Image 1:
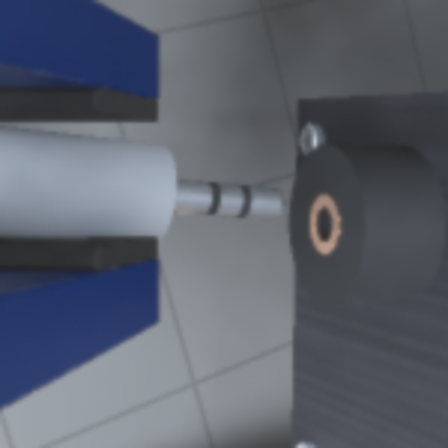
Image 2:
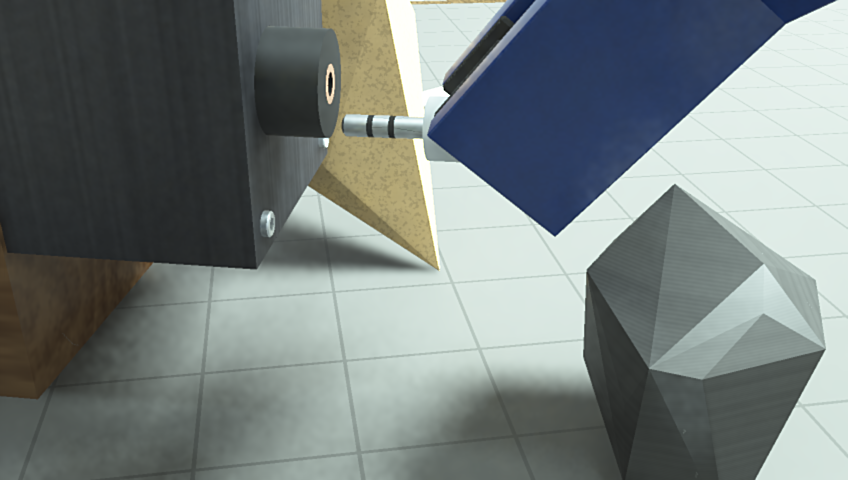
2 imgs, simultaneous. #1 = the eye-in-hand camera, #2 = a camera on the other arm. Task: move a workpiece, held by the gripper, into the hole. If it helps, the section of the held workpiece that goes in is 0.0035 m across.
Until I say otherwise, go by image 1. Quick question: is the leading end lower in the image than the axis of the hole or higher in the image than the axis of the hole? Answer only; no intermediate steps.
Higher
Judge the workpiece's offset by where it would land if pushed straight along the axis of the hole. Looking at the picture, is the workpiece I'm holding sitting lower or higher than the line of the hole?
higher
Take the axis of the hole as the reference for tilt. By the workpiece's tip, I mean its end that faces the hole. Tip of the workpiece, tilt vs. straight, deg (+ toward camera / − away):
-3°
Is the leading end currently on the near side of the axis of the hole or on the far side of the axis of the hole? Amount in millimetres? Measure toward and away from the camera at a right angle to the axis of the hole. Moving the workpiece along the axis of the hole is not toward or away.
Far side, 6 mm
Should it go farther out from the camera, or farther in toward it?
Farther in toward the camera, 6 mm.
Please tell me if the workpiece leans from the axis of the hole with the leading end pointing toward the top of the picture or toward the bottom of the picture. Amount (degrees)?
Down, 5°
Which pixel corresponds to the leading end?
(279, 204)
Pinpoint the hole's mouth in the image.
(324, 224)
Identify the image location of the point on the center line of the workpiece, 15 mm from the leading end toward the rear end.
(145, 193)
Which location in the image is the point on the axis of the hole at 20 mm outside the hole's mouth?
(136, 230)
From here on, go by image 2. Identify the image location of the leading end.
(343, 125)
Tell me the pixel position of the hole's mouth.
(330, 84)
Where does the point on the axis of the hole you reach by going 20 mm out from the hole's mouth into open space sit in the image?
(455, 89)
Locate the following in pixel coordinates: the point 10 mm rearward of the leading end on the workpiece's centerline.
(404, 127)
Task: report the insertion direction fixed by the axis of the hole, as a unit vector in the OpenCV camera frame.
[-0.99, -0.06, 0.10]
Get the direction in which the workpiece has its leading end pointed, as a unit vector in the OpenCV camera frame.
[-0.98, -0.06, 0.20]
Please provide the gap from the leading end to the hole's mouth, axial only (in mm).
2 mm
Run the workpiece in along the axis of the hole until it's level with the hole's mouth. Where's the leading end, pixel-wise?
(329, 124)
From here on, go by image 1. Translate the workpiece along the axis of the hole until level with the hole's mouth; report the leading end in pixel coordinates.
(298, 204)
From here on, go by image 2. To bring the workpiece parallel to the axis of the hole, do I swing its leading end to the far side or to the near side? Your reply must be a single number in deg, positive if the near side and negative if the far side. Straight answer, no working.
+6
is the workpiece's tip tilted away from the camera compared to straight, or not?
yes
